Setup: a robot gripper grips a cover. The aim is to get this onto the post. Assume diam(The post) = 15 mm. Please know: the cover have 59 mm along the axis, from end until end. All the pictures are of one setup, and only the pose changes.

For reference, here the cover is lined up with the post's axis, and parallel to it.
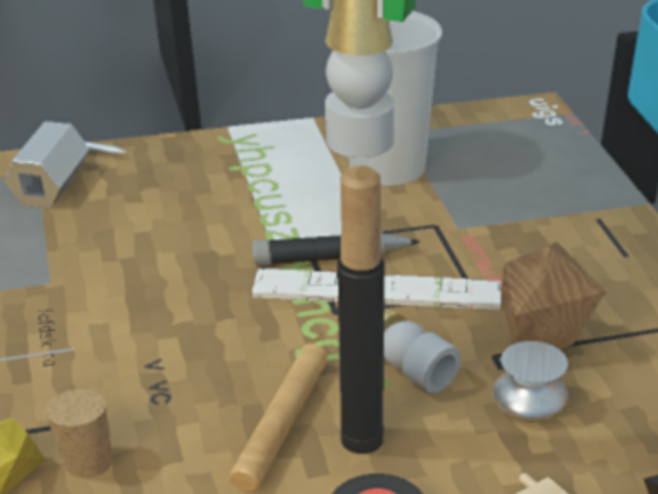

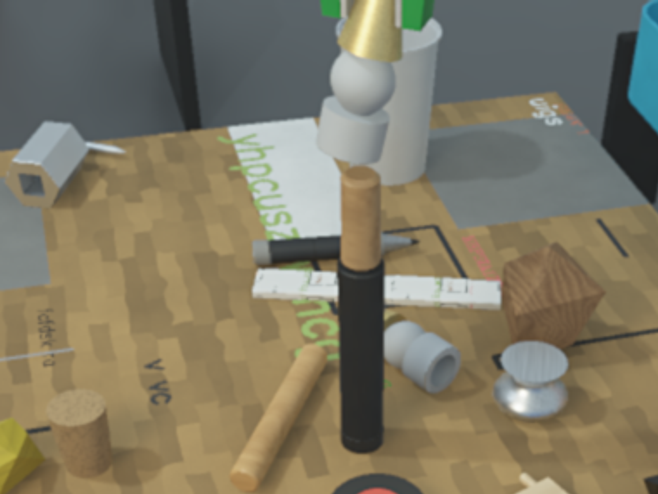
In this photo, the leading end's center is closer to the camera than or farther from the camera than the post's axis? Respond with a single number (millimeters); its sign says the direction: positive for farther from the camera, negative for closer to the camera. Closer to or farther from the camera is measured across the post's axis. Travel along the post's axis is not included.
1
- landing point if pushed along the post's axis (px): (348,171)
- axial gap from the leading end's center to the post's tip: 8 mm

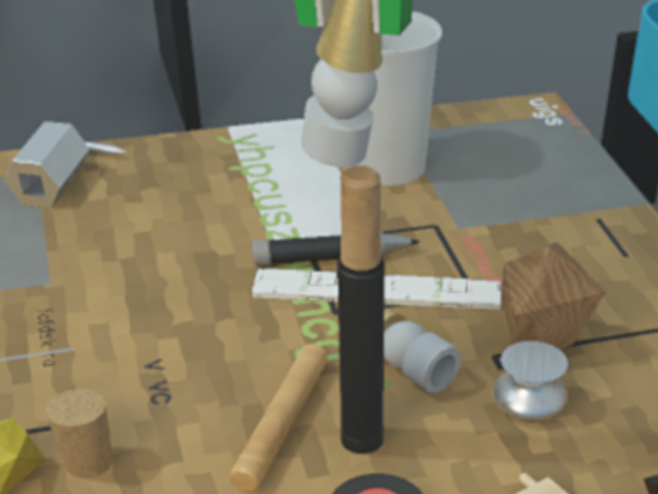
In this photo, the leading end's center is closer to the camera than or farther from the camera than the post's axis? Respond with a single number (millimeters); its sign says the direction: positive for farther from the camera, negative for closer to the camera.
4
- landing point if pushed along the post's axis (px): (334,167)
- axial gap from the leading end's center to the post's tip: 7 mm

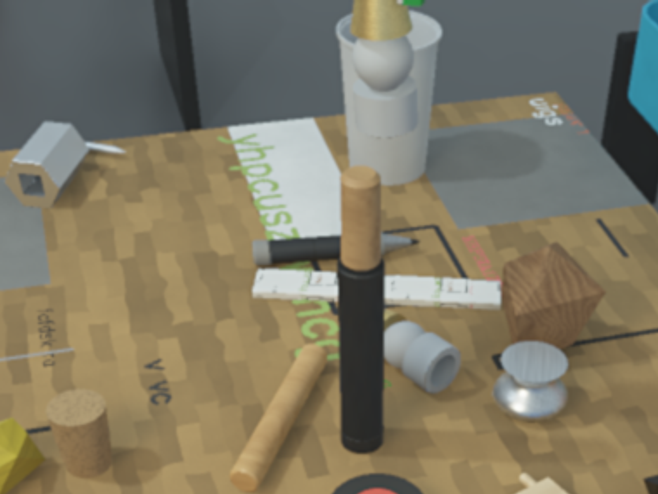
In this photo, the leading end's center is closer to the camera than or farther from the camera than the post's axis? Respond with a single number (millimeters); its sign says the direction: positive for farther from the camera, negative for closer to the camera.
31
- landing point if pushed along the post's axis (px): (386,132)
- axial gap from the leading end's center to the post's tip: 3 mm

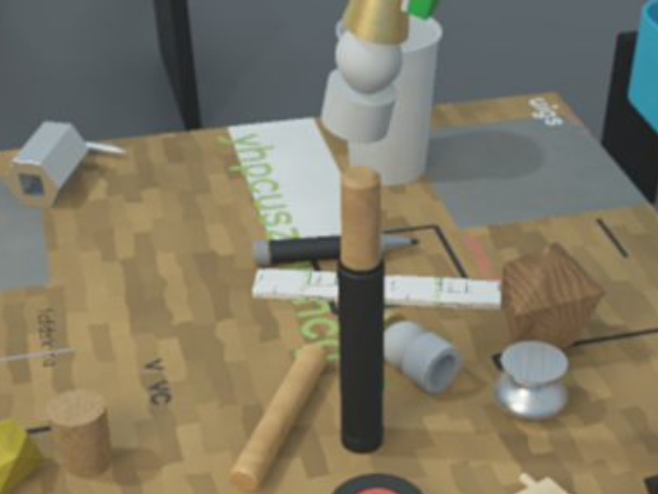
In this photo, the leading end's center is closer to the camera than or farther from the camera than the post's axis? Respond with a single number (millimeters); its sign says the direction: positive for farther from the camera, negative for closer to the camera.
1
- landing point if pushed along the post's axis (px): (355,171)
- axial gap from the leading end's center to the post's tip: 18 mm

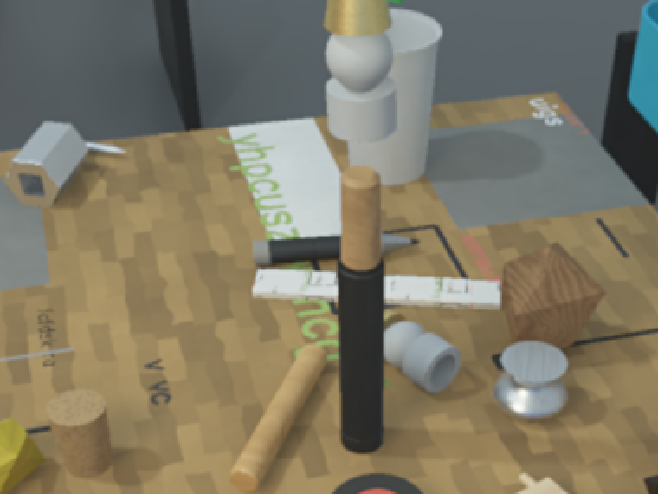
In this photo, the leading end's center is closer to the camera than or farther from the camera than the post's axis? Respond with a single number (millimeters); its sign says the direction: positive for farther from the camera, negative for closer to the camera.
-1
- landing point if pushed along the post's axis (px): (362,174)
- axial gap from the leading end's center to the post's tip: 18 mm

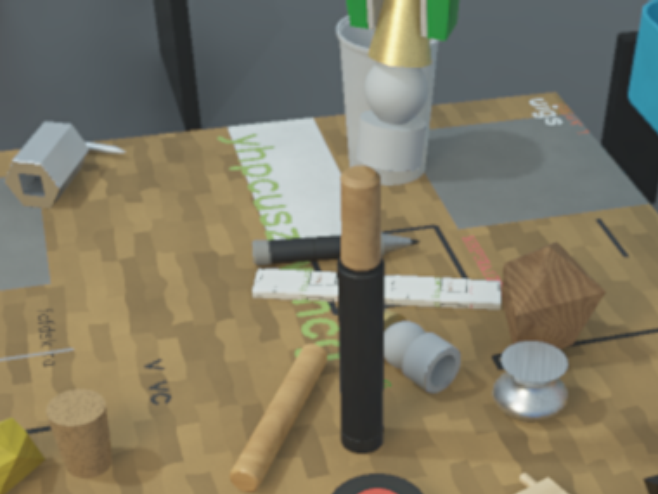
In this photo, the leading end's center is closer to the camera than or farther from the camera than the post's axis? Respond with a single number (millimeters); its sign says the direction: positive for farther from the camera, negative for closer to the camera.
4
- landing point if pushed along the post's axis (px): (388,167)
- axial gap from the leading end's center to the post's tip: 2 mm

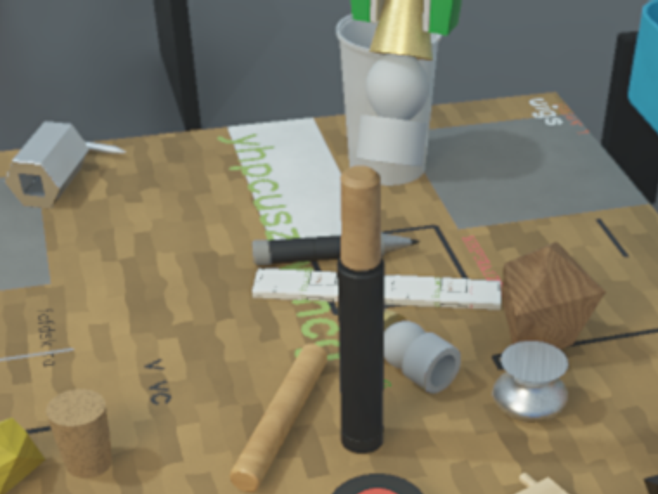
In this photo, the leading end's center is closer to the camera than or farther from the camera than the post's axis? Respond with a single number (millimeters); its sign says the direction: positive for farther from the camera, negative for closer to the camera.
-2
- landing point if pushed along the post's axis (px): (389,176)
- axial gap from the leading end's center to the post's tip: 5 mm
